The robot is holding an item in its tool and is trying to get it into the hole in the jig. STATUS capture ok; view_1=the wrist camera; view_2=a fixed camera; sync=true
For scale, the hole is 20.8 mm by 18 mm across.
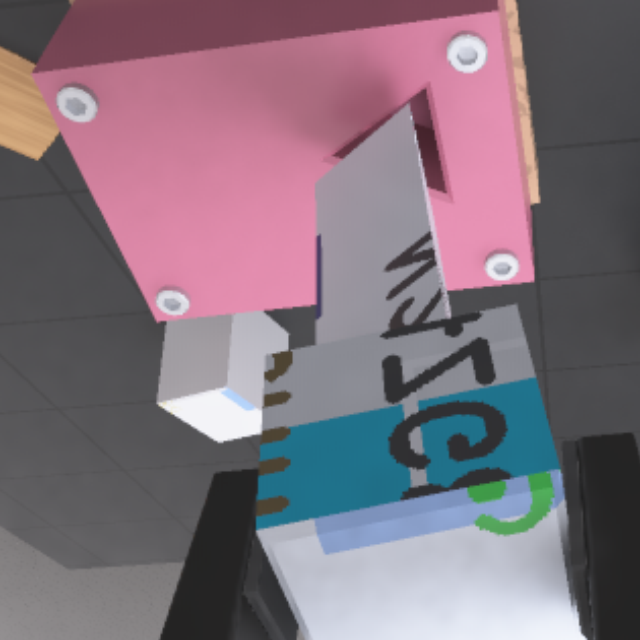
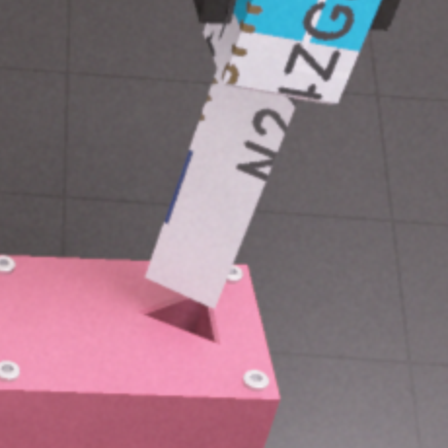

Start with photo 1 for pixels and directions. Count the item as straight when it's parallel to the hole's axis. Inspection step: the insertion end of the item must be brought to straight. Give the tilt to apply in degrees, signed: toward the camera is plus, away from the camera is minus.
8°
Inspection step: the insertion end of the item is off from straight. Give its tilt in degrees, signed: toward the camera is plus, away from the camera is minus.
-8°
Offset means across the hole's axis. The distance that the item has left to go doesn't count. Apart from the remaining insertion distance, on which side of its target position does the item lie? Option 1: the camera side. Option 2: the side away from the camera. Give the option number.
1
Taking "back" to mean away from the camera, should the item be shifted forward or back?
back
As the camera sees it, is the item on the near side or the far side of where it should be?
the near side
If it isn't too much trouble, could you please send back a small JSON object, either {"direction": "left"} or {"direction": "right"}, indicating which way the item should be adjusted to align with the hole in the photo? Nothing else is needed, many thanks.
{"direction": "right"}
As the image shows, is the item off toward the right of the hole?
No
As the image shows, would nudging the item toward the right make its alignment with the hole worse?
No
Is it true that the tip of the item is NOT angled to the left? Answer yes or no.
no
